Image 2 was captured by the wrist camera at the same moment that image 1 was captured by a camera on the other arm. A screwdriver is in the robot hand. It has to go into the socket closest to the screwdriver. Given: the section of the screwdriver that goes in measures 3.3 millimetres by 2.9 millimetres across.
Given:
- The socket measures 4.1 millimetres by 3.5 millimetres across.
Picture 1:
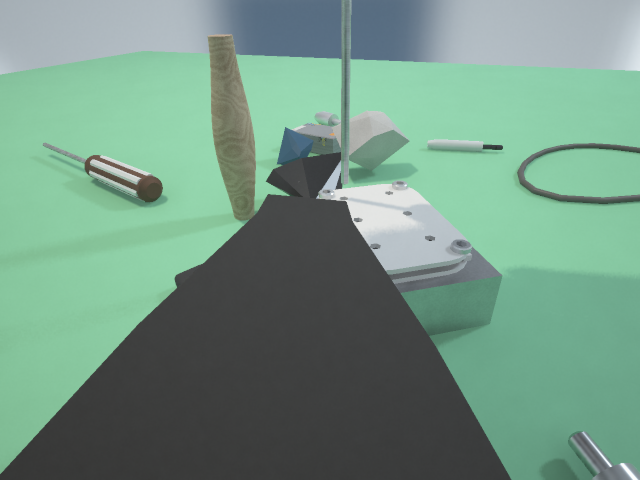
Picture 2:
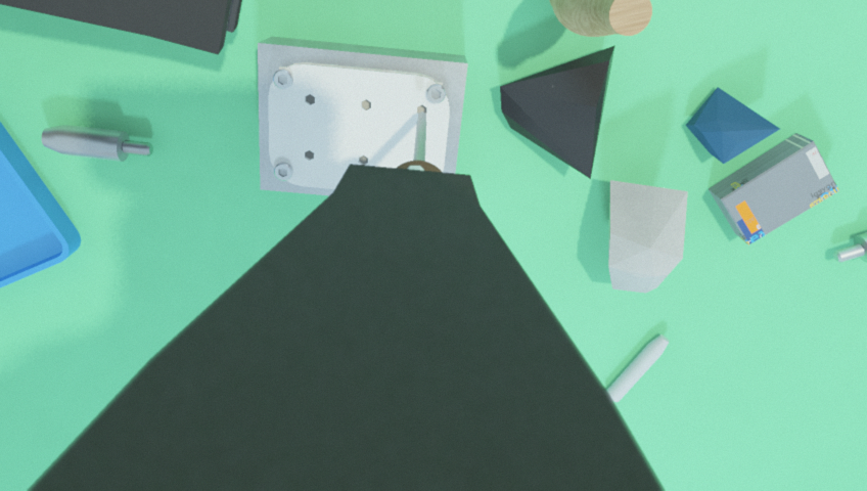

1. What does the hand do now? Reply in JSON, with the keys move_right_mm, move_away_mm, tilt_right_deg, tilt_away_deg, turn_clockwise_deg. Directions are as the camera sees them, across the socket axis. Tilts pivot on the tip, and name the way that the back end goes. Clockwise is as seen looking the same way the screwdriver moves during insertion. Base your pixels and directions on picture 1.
{"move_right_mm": -0.4, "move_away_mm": -0.4, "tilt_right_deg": 0, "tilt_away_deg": 0, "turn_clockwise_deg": 0}
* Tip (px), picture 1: (344, 183)
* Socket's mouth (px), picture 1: (343, 198)
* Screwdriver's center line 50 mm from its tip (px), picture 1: (346, 51)
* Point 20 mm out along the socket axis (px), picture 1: (344, 153)
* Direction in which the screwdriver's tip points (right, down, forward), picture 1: [0.02, 0.85, 0.53]
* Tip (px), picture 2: (422, 116)
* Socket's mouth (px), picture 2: (421, 110)
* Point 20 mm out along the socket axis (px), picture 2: (421, 123)
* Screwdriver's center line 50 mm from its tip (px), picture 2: (419, 156)
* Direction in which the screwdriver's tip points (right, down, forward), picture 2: [0.00, -0.41, 0.91]
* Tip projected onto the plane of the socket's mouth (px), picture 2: (422, 111)
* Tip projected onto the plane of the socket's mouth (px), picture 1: (344, 198)
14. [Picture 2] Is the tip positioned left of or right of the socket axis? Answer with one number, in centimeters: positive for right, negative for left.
0.02
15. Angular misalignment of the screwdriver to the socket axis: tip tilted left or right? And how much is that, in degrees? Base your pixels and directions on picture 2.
0°
